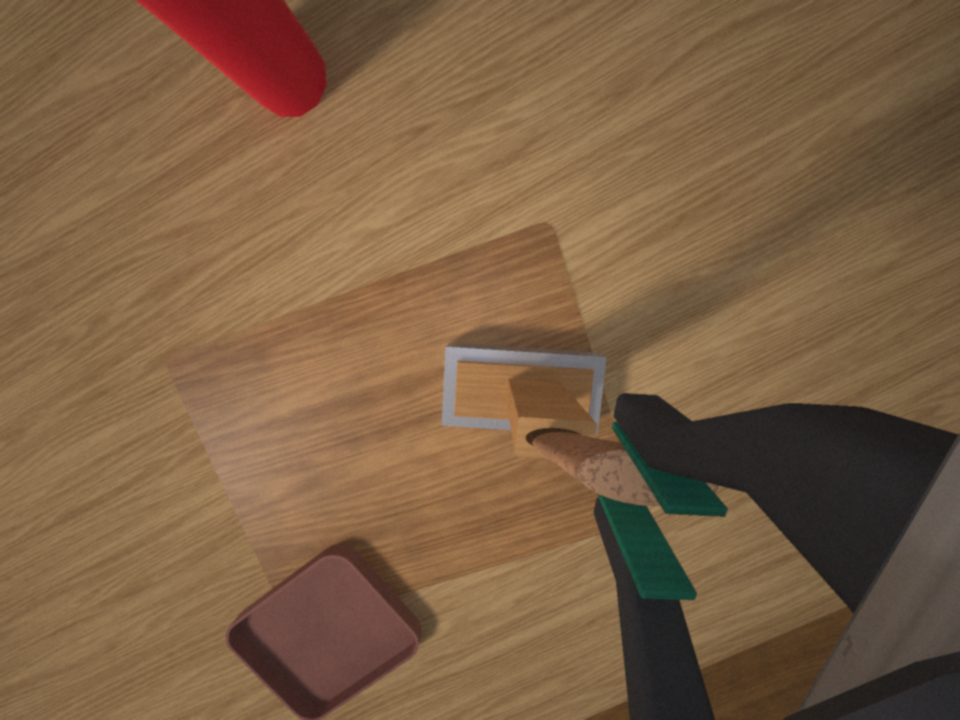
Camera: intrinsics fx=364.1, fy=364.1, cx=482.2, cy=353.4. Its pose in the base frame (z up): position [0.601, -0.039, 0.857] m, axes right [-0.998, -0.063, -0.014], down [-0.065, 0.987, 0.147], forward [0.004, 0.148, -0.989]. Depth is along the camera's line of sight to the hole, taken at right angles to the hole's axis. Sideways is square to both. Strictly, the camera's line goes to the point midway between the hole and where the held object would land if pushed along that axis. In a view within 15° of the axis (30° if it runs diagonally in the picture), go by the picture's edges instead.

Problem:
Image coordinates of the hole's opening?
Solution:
(555, 439)
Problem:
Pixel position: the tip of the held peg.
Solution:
(563, 444)
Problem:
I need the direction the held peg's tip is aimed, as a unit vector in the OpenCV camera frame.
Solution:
[0.03, 0.17, 0.98]
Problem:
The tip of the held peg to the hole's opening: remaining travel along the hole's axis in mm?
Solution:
7.6 mm
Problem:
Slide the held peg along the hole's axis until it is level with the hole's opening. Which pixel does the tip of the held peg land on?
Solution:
(560, 438)
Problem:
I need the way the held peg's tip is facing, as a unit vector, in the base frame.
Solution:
[-0.04, 0.31, -0.95]
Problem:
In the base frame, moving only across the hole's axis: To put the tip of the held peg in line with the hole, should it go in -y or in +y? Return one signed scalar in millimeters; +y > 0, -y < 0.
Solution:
0.6
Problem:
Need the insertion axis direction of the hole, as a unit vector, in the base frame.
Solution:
[0.00, 0.00, -1.00]
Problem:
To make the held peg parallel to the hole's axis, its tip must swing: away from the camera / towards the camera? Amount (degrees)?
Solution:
17° towards
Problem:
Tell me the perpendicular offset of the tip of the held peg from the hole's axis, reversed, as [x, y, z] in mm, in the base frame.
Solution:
[2.2, 0.6, 0.0]
